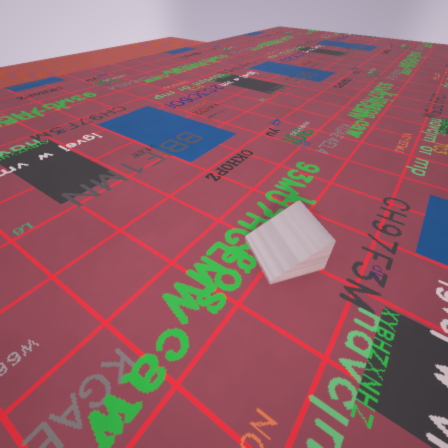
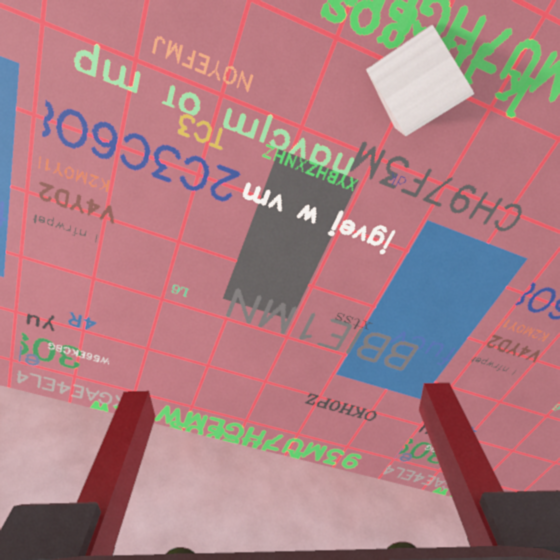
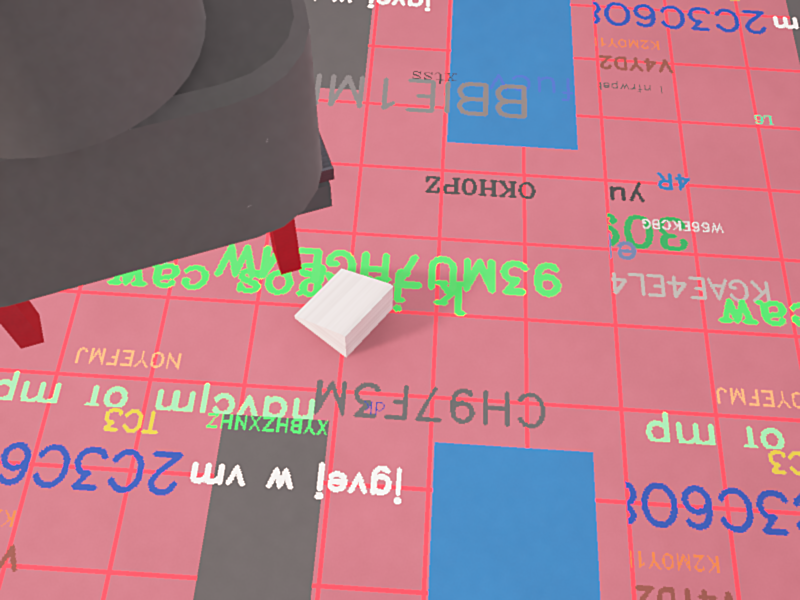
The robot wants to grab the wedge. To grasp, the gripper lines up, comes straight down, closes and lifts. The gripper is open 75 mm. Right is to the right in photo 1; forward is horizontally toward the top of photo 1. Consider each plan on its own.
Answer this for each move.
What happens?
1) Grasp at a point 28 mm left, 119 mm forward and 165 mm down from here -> A finger hits the wedge on the way in.
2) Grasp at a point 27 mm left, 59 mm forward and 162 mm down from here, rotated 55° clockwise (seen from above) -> The fingers miss it, and close on air.
